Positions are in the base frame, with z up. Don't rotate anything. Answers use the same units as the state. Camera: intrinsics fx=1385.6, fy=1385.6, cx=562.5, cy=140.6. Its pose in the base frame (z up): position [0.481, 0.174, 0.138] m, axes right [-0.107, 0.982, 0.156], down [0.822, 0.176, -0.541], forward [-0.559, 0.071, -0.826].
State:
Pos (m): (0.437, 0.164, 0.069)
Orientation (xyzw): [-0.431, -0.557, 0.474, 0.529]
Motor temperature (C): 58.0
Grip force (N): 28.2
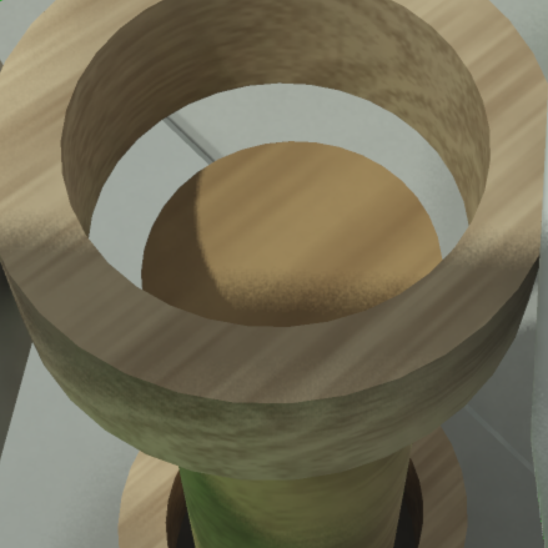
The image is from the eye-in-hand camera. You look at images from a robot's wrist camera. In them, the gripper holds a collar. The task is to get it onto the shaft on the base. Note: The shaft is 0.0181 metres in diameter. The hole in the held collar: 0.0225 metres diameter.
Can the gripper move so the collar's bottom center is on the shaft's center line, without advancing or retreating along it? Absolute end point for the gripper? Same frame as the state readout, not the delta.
(0.438, 0.165, 0.069)
